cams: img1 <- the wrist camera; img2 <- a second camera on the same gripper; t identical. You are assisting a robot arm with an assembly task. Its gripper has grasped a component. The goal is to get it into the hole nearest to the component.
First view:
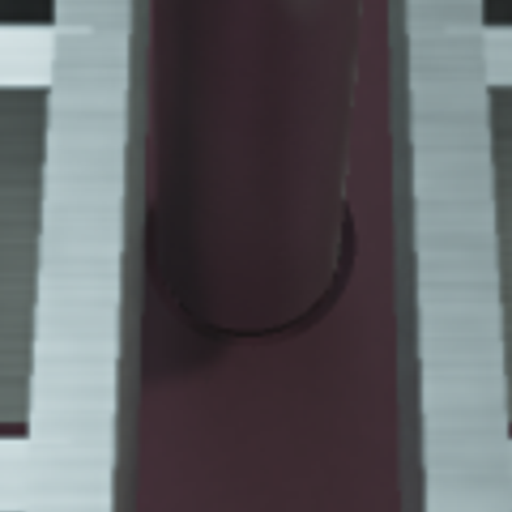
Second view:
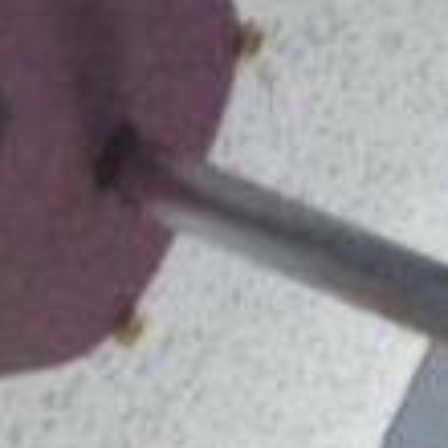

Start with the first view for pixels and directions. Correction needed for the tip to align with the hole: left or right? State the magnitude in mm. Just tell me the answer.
0 mm

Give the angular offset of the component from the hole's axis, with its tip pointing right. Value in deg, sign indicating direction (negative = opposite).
-1.1

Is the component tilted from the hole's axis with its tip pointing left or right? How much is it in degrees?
Left, 1.1°

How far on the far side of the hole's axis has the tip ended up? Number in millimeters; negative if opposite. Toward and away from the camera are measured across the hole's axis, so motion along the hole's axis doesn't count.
-1

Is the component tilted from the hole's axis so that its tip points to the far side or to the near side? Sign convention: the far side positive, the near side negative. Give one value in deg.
-2.0

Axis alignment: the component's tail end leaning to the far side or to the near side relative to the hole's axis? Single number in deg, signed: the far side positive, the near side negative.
2.0
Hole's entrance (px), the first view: (249, 242)
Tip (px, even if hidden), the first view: (247, 250)
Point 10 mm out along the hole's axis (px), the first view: (249, 180)
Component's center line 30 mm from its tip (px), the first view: (256, 27)
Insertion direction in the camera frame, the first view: [0.00, 0.50, 0.87]
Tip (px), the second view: (129, 169)
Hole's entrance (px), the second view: (118, 157)
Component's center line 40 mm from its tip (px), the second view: (416, 291)
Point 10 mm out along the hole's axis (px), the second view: (187, 188)
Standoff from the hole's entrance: 2 mm
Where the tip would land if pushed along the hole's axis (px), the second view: (113, 162)
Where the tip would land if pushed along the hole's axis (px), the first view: (247, 264)

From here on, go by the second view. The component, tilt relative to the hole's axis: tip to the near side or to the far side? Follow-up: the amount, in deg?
Near side, 2.2°

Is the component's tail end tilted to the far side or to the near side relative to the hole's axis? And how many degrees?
Far side, 2.2°
